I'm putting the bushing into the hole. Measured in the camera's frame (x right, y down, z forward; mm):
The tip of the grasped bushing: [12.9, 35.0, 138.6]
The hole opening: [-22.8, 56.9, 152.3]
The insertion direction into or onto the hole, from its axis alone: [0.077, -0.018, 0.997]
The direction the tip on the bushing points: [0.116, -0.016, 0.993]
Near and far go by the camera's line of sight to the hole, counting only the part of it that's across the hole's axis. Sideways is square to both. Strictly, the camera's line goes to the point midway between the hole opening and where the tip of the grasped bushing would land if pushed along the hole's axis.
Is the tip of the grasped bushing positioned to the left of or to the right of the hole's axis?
right

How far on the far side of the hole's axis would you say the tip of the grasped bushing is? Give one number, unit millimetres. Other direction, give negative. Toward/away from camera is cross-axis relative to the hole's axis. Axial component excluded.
-32

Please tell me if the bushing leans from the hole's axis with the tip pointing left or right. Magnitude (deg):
right, 2°
